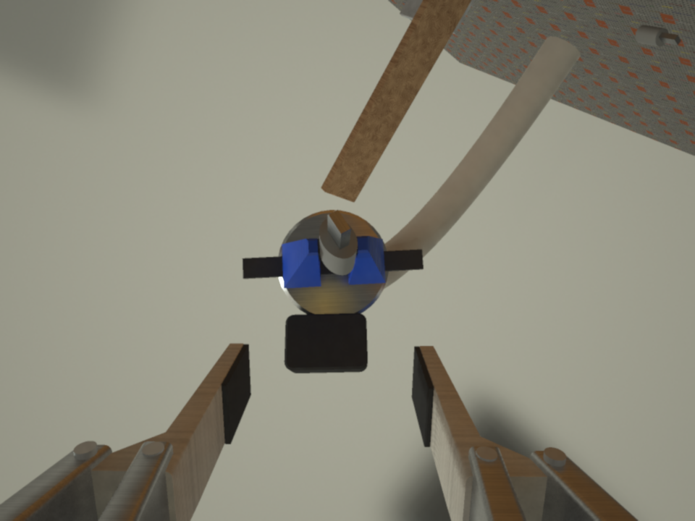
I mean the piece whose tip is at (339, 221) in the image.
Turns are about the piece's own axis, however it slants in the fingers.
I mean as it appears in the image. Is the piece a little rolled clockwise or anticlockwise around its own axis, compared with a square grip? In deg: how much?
28 deg anticlockwise
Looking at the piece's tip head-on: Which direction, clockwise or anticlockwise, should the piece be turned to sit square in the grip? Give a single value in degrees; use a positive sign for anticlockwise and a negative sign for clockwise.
-28
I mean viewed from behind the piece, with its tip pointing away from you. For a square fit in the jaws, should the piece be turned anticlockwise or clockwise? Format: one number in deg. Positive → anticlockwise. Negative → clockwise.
28
